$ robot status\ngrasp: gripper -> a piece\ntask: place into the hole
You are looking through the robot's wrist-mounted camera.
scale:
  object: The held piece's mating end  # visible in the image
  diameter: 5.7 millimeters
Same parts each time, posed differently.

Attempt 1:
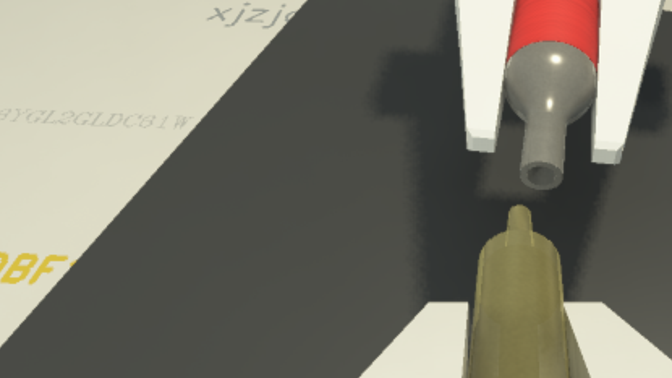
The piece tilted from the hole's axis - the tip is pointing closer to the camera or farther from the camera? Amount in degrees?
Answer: Farther, 21.5 deg
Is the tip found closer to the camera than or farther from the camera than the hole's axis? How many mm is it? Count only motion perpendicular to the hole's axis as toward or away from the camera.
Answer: 0 mm
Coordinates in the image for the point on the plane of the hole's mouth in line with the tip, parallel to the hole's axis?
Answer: [524, 173]
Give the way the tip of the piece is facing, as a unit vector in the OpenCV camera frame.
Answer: [0.02, -0.43, 0.90]

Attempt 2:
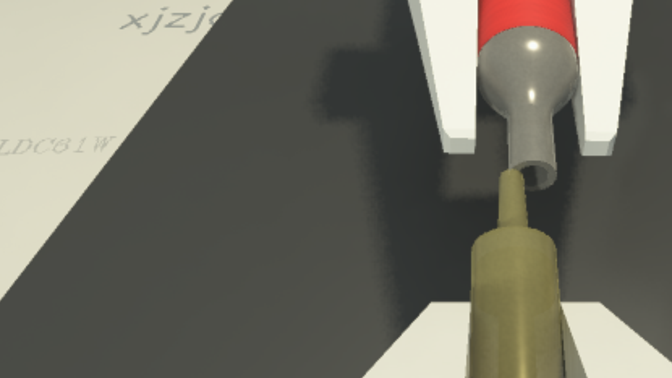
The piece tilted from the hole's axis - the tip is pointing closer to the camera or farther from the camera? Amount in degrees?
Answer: Farther, 0.4 deg
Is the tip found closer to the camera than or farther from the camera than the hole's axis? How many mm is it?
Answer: 0 mm
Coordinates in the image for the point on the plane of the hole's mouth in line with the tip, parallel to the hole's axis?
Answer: [511, 176]
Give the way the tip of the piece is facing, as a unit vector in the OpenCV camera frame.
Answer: [-0.02, -0.73, 0.68]

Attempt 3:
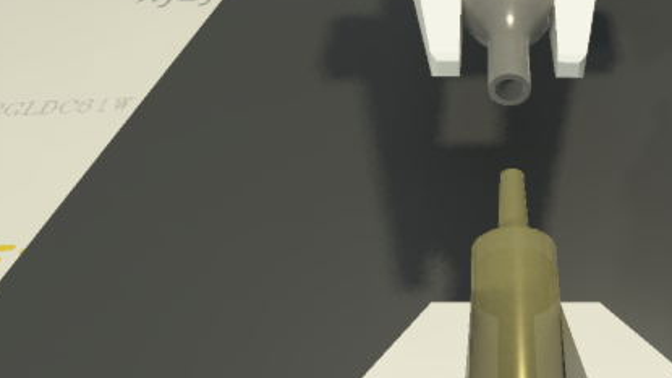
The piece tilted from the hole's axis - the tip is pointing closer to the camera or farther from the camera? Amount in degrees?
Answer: 0.0 deg
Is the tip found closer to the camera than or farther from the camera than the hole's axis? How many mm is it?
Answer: 0 mm
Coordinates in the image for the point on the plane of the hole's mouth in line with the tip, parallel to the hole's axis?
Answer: [509, 90]
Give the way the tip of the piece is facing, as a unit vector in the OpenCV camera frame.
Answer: [-0.02, -0.73, 0.68]

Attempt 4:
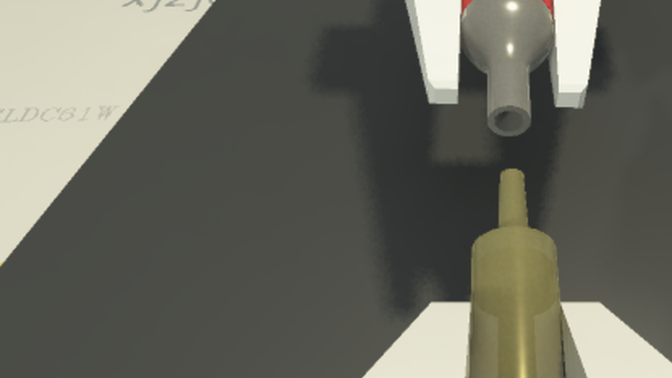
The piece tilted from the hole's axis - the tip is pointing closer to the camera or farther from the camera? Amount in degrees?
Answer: 0.0 deg
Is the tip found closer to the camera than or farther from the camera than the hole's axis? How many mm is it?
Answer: Closer, 2 mm
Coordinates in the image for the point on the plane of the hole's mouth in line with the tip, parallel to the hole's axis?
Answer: [510, 113]
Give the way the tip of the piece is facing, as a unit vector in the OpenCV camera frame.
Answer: [-0.02, -0.73, 0.68]

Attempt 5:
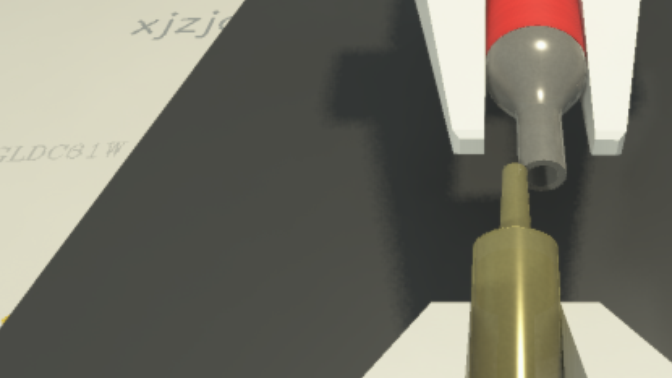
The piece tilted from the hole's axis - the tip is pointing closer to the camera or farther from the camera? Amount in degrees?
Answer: Closer, 4.1 deg
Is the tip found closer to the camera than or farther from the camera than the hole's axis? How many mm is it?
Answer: Closer, 2 mm
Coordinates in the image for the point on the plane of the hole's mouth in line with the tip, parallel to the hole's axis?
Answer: [514, 169]
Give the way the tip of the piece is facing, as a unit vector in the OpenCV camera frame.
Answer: [0.00, -0.78, 0.62]

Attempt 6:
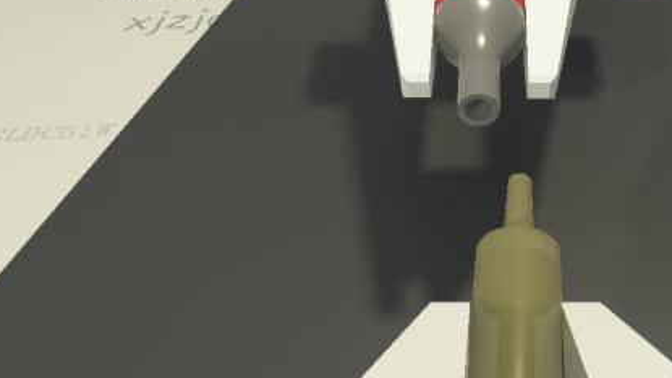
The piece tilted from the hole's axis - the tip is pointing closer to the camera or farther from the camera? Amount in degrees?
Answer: Farther, 0.8 deg
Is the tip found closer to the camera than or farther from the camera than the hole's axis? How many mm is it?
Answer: 0 mm
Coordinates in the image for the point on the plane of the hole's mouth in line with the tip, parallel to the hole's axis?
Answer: [516, 109]
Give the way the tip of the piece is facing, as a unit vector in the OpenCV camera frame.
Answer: [0.03, -0.69, 0.72]

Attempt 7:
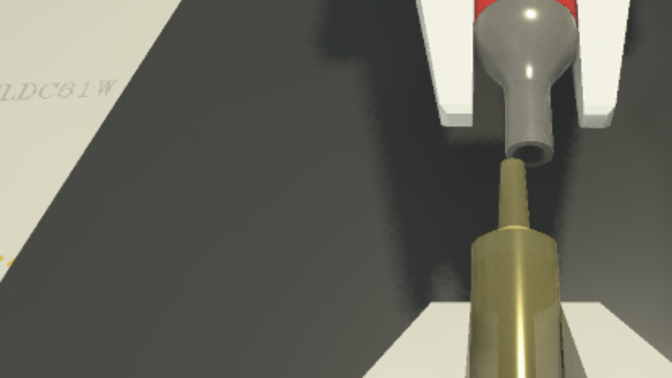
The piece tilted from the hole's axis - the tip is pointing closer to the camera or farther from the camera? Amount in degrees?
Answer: 0.0 deg
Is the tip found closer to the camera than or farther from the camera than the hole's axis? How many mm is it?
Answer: Closer, 2 mm
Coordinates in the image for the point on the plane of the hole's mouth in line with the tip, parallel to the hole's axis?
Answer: [512, 149]
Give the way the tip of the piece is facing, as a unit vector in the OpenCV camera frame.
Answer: [-0.01, -0.82, 0.57]

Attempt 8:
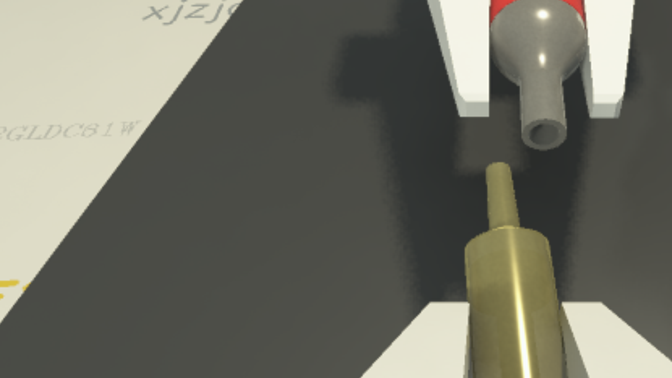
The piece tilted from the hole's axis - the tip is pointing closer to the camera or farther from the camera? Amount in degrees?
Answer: Closer, 5.4 deg
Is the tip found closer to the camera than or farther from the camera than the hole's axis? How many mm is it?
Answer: Closer, 4 mm
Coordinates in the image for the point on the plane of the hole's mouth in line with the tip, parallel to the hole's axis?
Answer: [497, 124]
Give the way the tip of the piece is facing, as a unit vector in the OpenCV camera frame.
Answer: [-0.10, -0.79, 0.61]
